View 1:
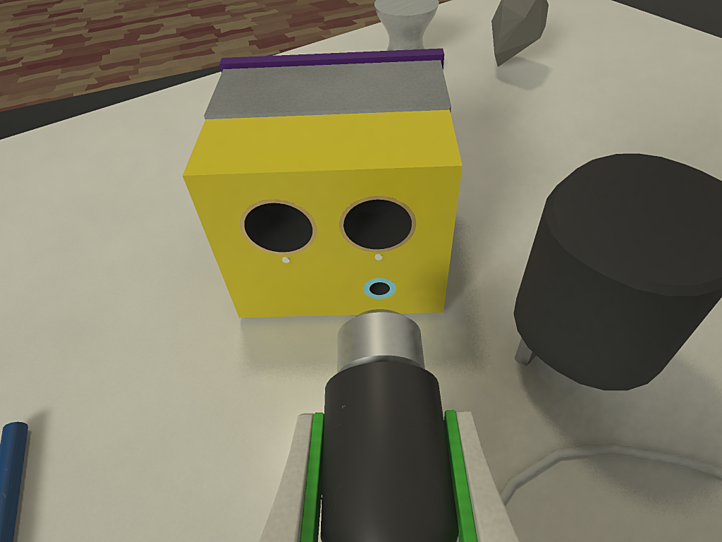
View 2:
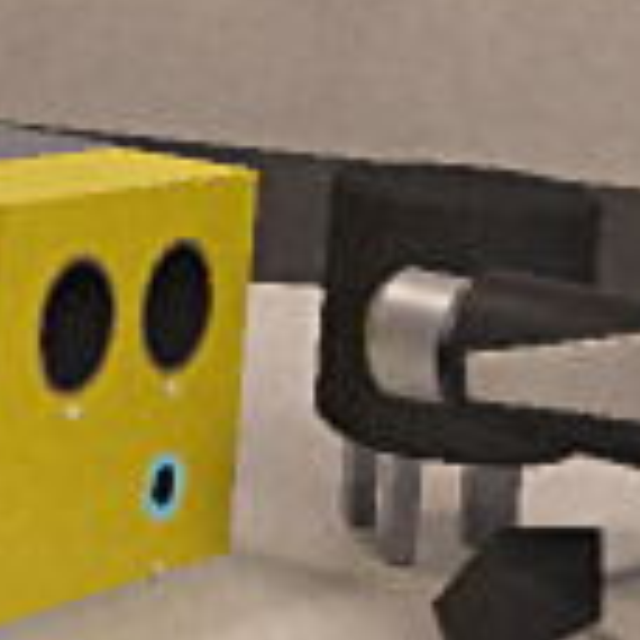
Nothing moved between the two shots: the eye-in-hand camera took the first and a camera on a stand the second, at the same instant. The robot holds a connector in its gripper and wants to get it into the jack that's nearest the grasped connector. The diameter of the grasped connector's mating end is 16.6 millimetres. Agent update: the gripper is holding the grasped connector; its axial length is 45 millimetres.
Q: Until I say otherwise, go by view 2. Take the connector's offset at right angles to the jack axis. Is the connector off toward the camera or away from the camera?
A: toward the camera

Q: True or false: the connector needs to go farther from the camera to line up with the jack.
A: True

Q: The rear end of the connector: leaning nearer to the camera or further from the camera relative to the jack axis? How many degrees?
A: 2 degrees further

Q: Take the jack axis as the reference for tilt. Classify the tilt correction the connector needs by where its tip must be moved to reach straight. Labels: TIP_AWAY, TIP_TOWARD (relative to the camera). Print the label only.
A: TIP_AWAY
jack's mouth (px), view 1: [377, 225]
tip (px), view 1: [378, 325]
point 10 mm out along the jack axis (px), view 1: [378, 254]
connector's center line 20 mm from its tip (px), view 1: [383, 422]
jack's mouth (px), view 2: [176, 306]
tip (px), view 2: [384, 327]
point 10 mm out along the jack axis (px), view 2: [239, 318]
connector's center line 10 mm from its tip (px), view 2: [453, 342]
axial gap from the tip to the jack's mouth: 32 mm
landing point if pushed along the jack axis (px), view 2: [176, 287]
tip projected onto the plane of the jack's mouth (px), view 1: [375, 217]

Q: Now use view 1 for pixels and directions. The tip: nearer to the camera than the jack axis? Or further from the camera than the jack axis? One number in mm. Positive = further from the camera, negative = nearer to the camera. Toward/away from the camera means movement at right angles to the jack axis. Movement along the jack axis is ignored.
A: -3

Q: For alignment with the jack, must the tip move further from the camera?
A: yes

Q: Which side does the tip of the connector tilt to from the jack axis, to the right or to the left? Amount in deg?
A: 1 degree left
